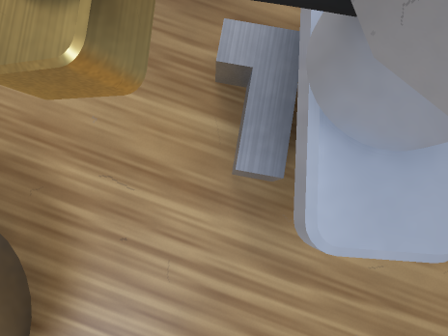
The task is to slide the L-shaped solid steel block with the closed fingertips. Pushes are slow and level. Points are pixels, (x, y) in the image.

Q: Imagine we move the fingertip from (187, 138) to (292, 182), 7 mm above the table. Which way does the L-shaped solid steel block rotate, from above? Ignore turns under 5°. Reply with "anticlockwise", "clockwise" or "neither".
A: anticlockwise
